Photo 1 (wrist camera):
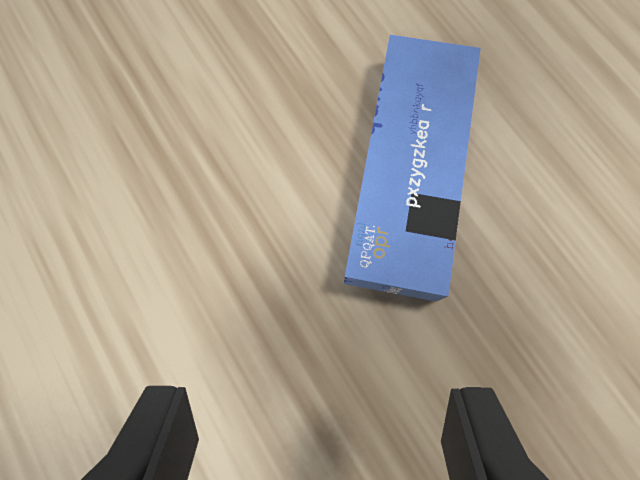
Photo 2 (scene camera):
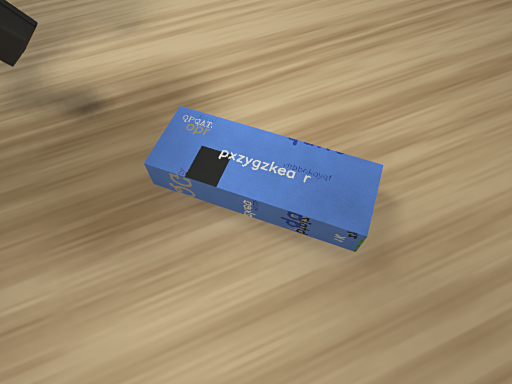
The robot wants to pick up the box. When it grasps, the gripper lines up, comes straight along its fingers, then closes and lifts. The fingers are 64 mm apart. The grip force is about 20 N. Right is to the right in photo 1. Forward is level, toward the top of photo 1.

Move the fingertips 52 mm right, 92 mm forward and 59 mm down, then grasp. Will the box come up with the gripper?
No
